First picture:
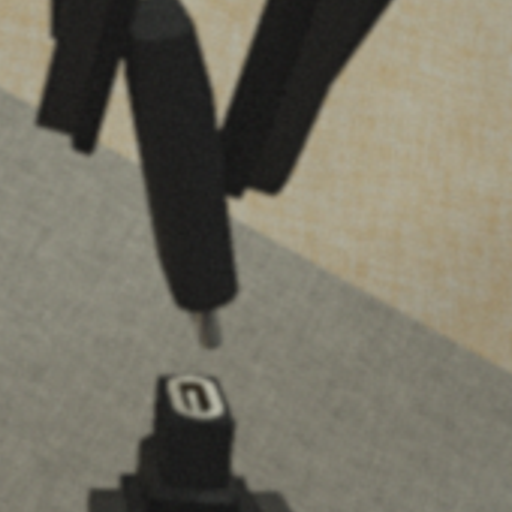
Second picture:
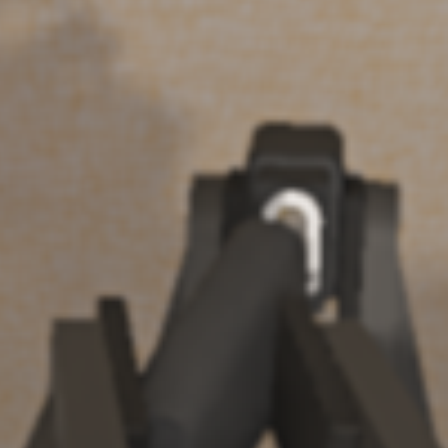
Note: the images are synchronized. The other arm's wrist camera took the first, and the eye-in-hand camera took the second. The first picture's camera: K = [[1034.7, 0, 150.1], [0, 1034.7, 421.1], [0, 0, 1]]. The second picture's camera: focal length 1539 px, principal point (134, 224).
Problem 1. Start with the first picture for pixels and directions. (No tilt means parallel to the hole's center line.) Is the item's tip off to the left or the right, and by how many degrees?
The right, 12°
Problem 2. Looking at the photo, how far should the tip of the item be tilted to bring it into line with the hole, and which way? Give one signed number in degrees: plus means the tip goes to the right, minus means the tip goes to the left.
-12°
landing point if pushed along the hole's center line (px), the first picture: (199, 389)
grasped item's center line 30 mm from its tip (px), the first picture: (164, 63)
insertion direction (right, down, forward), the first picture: [-0.08, 0.91, 0.42]
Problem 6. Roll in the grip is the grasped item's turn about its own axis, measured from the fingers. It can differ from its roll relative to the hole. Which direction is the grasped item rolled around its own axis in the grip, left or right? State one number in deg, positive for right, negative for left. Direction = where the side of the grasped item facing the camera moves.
11
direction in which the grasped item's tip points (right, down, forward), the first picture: [0.16, 0.74, 0.66]
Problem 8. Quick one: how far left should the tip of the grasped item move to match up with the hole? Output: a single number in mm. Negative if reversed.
0.4
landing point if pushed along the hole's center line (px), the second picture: (299, 228)
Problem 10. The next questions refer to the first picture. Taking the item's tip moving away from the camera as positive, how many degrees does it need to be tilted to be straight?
-18°
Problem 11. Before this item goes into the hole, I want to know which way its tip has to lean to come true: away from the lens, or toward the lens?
Toward the lens
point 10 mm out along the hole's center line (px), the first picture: (203, 309)
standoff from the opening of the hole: 7.1 mm
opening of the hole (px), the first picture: (194, 396)
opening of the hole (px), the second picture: (290, 249)
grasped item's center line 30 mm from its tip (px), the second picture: (183, 441)
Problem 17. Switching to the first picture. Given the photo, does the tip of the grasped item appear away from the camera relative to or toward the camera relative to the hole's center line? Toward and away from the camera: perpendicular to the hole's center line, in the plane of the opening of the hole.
away
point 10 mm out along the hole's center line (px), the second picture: (287, 279)
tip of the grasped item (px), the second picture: (298, 248)
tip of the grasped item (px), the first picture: (205, 329)
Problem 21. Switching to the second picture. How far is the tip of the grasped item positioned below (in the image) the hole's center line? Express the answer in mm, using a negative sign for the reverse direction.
-2.1
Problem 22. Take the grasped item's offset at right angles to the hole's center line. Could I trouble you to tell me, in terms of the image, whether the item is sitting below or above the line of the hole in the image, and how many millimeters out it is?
Above, 2.1 mm
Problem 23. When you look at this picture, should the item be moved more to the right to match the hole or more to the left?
left
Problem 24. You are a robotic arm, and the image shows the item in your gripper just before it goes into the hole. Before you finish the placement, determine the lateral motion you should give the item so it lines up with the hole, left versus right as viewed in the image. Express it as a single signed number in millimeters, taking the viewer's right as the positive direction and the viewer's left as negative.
-0.9 mm
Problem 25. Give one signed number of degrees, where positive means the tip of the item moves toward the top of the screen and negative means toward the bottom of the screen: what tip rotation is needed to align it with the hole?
-15
